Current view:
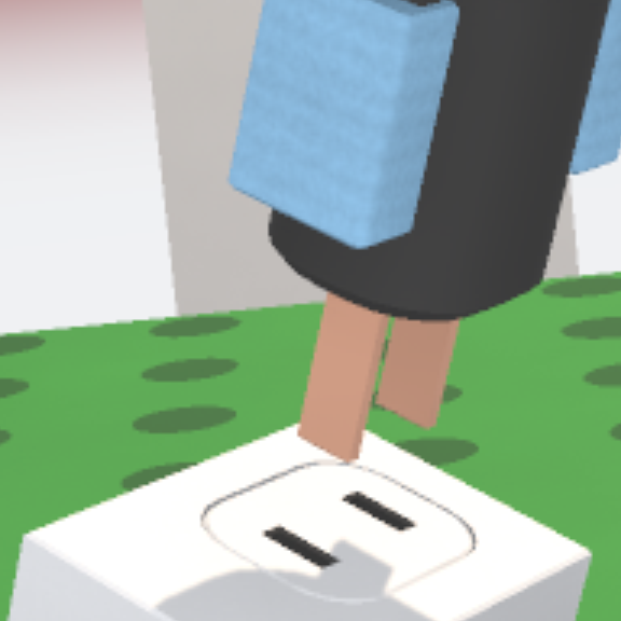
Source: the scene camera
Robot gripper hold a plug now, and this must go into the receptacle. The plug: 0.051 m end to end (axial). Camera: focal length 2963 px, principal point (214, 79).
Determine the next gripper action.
Move the plug 1.0 mm away from the viewer. Then push it straight in.

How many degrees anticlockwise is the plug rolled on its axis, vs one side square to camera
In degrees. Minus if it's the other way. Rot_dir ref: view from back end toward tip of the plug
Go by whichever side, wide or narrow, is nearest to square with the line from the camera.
-31.4
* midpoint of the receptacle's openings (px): (340, 528)
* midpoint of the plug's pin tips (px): (366, 433)
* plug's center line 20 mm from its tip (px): (408, 245)
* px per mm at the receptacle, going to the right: 10.3
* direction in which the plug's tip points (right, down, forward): [-0.18, 0.92, 0.34]
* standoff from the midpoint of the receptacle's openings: 11.2 mm
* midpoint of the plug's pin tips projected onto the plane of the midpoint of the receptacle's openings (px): (343, 534)
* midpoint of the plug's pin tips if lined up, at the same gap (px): (362, 427)
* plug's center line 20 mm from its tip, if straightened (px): (408, 245)
